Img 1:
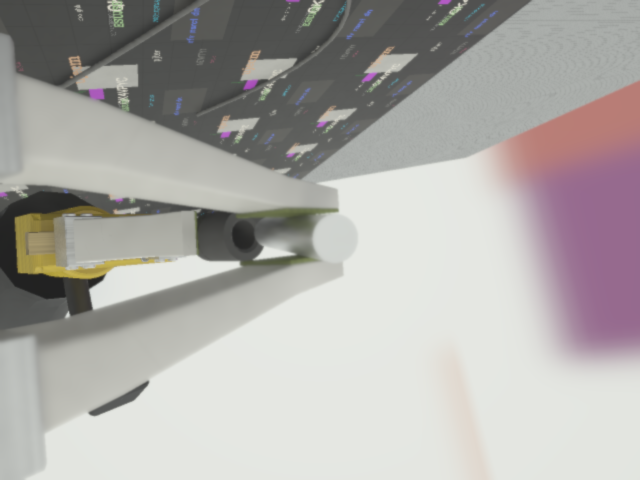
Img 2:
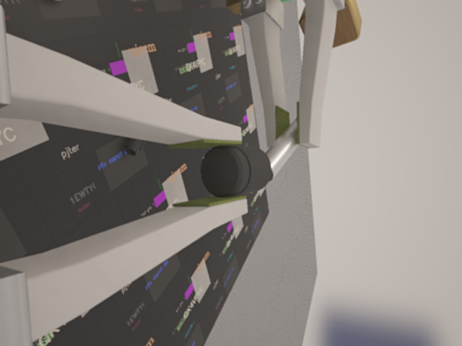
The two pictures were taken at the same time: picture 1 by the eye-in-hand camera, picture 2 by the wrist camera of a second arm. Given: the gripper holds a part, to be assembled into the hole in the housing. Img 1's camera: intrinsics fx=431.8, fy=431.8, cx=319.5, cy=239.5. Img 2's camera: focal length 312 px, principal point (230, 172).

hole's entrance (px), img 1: (245, 234)
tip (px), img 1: (269, 232)
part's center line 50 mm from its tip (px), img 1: (313, 236)
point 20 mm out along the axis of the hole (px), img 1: (281, 232)
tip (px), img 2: (262, 172)
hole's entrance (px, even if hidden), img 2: (251, 169)
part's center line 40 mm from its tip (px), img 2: (293, 135)
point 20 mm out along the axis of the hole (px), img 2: (271, 167)
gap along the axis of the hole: 11.1 mm
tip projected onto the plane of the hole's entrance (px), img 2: (250, 173)
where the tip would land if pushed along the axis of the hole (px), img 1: (249, 233)
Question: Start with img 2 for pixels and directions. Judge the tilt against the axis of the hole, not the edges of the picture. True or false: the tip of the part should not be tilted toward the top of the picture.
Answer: False
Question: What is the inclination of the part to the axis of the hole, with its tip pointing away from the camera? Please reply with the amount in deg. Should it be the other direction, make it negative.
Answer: 3
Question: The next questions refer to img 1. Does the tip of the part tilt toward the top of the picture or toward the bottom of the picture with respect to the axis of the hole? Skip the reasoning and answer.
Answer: up
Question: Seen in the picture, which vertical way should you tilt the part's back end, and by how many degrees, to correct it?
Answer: Up, 2°
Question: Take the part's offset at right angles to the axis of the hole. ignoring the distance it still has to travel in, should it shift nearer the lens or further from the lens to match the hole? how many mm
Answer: nearer the lens, 2.0 mm
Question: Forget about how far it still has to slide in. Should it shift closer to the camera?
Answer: Yes
